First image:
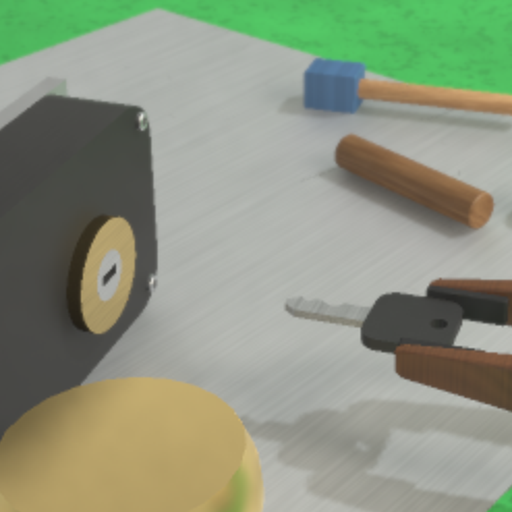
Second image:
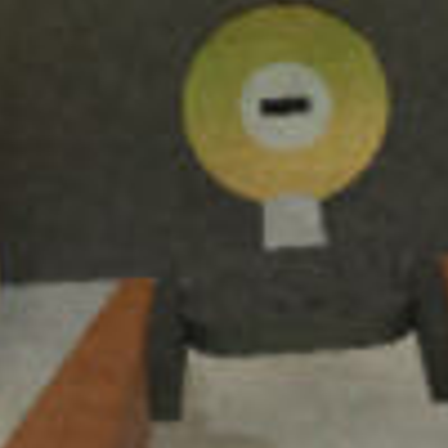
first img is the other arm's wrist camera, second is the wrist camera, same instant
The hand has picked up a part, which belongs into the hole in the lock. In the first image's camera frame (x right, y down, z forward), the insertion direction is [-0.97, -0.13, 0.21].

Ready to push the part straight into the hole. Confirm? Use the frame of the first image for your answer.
Yes. It's lined up and straight, so slide it straight in.
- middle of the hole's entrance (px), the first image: (109, 275)
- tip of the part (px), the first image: (285, 304)
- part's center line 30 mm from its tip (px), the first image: (414, 325)
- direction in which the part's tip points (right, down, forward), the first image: [-0.97, -0.13, 0.21]
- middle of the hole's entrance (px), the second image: (285, 106)
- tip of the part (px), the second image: (291, 201)
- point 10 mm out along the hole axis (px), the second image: (287, 125)
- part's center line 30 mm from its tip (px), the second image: (298, 299)
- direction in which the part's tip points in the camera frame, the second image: [0.07, -0.25, 0.97]
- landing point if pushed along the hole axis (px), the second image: (284, 106)
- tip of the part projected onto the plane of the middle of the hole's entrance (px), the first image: (109, 275)
